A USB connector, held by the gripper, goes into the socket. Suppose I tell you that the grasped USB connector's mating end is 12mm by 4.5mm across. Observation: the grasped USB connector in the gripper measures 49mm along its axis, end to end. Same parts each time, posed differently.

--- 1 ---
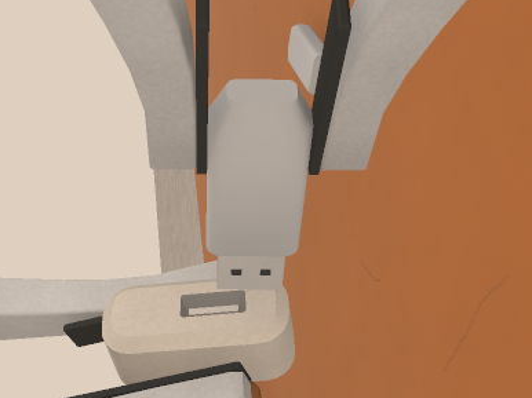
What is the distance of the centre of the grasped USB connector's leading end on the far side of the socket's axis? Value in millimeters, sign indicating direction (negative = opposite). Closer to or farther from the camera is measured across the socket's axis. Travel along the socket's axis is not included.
+0.1
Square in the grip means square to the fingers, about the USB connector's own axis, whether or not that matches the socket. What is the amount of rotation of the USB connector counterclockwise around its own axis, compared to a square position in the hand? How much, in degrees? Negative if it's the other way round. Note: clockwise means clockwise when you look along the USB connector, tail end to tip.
0
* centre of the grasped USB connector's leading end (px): (249, 280)
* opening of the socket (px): (212, 303)

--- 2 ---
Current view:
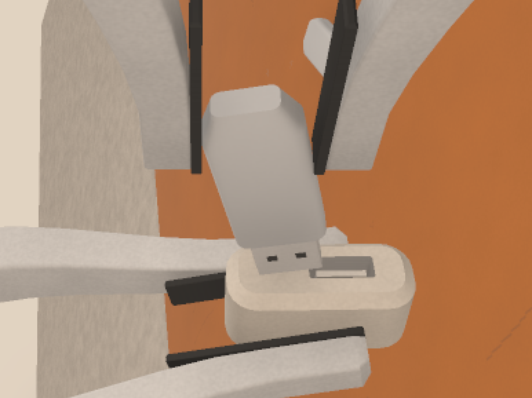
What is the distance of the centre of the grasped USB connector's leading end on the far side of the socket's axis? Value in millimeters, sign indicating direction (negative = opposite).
-2.3
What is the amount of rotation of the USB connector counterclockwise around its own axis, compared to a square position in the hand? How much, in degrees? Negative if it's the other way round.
+1
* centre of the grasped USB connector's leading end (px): (290, 261)
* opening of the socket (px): (341, 267)
